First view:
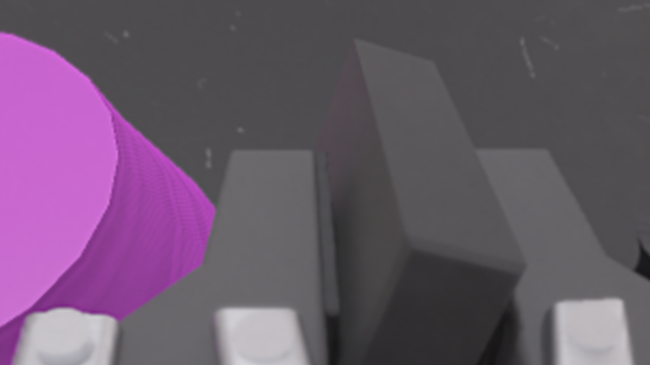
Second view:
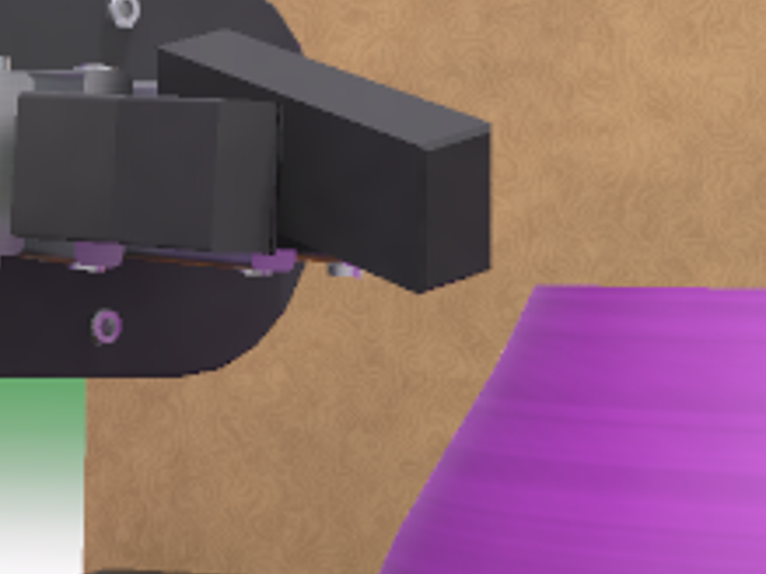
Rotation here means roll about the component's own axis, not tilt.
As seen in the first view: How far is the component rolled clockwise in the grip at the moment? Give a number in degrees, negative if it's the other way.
17
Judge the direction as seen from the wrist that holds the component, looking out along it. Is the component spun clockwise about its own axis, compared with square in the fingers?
Yes
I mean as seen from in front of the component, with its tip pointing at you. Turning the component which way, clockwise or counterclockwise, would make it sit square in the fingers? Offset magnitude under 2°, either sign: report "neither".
Clockwise
